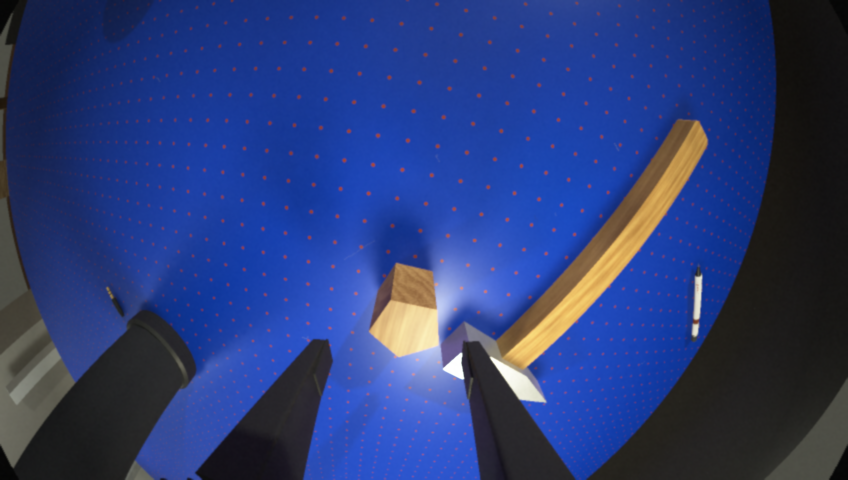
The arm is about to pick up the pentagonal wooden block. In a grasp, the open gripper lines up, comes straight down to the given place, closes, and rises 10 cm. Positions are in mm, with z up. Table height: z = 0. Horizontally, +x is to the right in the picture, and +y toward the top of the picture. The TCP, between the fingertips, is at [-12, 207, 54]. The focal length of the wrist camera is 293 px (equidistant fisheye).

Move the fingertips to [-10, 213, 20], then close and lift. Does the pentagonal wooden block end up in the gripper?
Yes.
